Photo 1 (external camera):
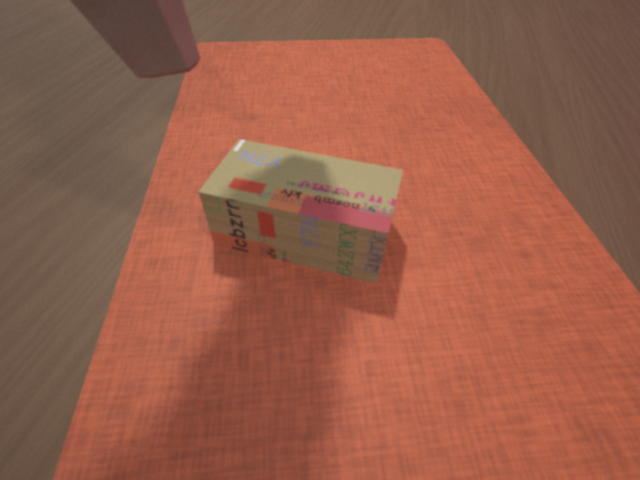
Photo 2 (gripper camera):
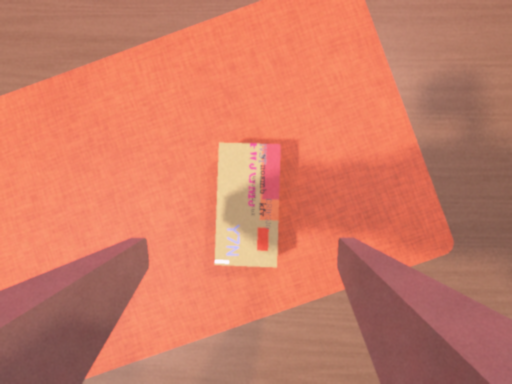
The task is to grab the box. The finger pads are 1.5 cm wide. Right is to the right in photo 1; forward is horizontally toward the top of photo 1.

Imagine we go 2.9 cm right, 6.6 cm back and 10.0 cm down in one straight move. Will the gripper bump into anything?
Yes.
